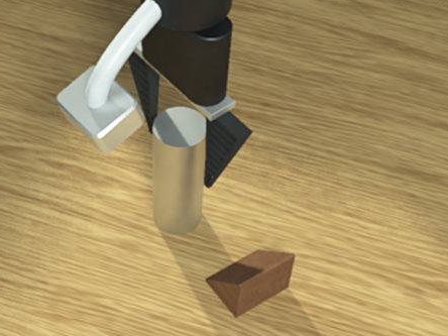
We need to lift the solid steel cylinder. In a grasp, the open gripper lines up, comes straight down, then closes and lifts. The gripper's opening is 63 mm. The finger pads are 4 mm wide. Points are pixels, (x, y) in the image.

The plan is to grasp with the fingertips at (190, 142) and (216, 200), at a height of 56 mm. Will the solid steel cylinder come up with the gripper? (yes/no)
no
